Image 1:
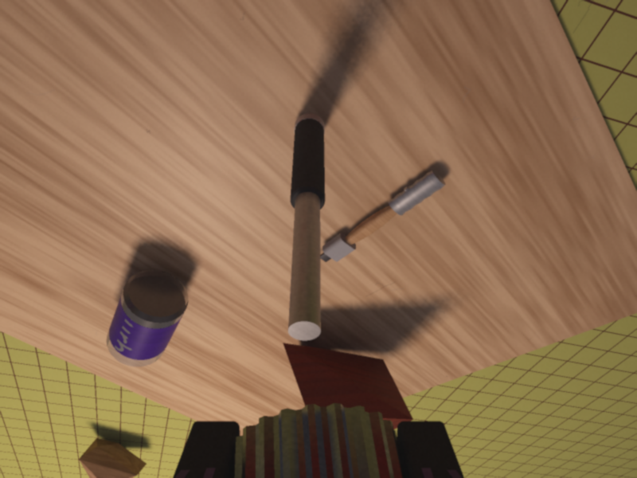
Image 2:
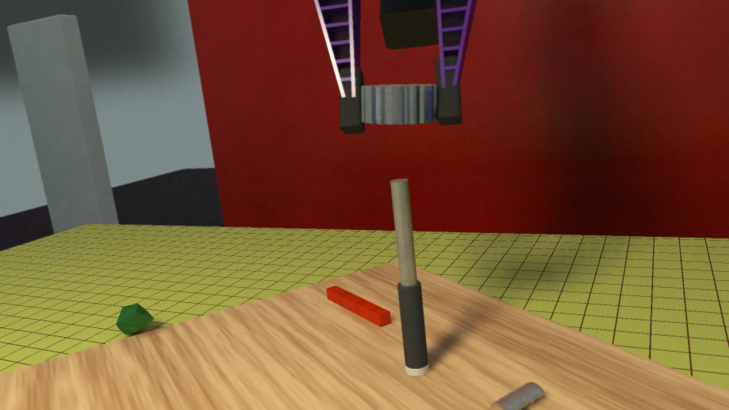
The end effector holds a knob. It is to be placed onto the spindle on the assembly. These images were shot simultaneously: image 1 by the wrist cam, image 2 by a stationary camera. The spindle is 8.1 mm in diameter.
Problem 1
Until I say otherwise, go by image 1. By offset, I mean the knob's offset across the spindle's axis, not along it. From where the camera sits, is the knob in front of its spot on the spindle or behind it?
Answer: behind

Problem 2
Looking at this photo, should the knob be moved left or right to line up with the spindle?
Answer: It should be moved left.

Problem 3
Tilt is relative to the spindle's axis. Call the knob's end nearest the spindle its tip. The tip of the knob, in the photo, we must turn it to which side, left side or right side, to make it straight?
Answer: right

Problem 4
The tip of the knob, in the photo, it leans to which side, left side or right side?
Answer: left

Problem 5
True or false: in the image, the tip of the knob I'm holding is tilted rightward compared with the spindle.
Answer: False
